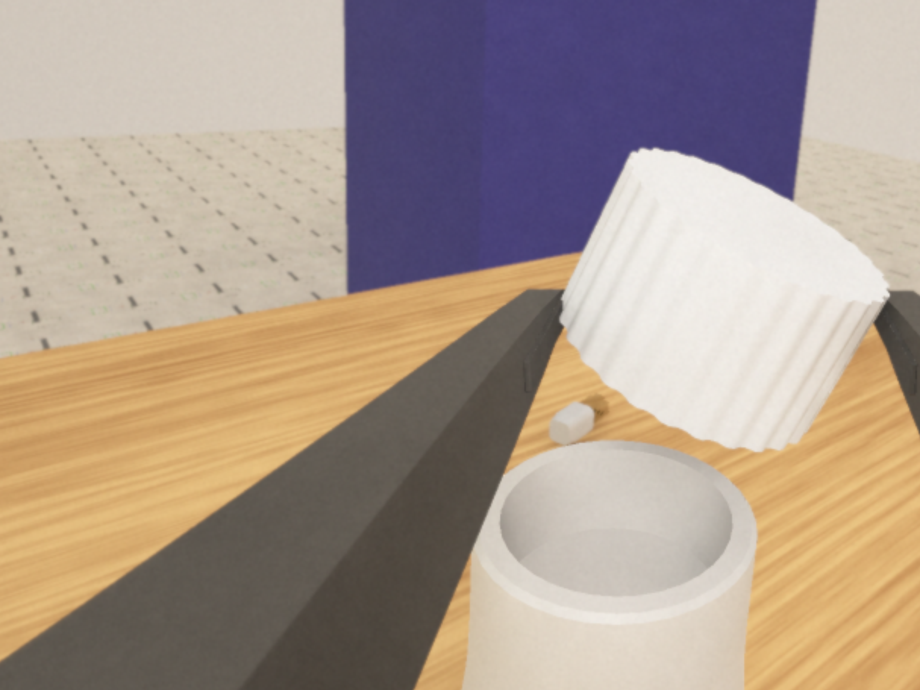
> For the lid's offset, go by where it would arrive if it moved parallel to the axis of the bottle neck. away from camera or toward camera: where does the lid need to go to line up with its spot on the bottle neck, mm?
toward camera, 22.5 mm
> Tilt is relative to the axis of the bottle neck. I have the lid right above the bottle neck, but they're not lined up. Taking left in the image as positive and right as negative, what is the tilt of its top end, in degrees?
-21°
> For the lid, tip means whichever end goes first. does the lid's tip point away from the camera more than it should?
yes
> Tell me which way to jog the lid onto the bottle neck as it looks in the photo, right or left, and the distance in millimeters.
Left, 9.2 millimeters
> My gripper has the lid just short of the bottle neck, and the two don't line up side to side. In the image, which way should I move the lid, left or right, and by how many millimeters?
Left, 9.2 mm
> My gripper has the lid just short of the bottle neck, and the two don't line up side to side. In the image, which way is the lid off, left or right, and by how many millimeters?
Right, 9.2 mm
